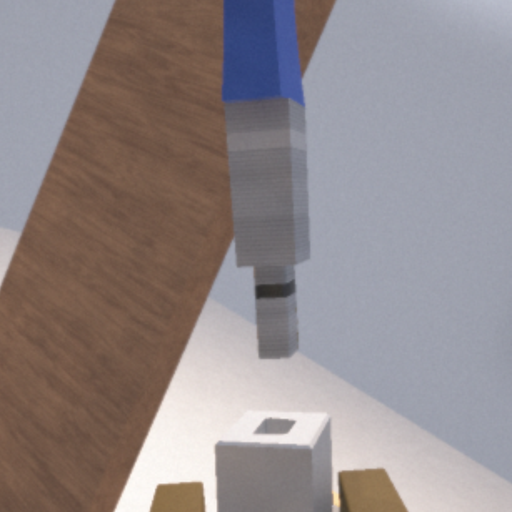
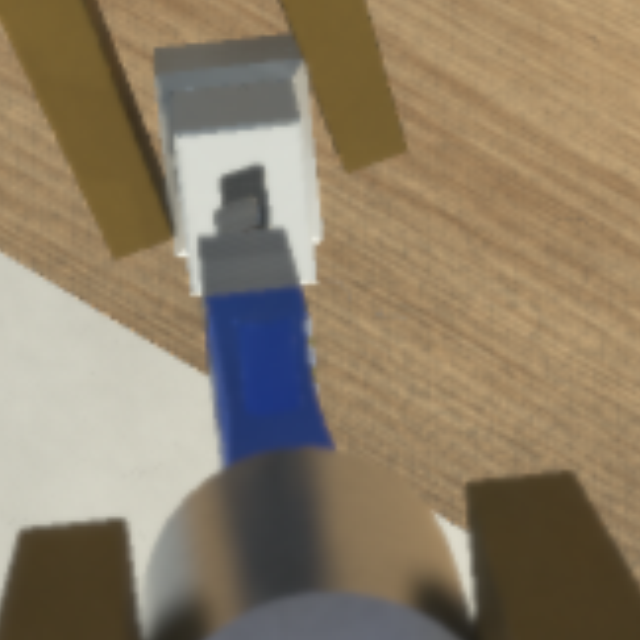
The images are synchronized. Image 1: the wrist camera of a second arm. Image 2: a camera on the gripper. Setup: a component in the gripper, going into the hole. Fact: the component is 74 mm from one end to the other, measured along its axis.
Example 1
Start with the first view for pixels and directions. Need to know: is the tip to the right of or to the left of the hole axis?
right
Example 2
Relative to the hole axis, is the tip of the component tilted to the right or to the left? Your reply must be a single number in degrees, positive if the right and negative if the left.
1
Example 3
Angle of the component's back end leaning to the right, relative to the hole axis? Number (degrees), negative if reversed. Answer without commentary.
-1
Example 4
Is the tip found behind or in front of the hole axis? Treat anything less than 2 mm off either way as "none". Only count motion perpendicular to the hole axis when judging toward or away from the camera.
none
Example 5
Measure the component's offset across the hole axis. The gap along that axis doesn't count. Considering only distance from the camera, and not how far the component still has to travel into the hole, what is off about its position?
It is too close to the camera
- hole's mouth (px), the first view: [275, 426]
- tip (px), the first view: [279, 353]
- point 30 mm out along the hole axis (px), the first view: [267, 186]
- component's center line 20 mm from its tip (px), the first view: [271, 191]
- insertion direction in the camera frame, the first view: [0.04, 1.00, 0.04]
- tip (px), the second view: [238, 240]
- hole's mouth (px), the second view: [245, 209]
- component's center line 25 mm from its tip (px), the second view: [259, 365]
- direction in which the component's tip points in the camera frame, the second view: [-0.03, -0.27, 0.96]
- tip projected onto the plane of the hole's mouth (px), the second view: [233, 202]
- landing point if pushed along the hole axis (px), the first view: [282, 428]
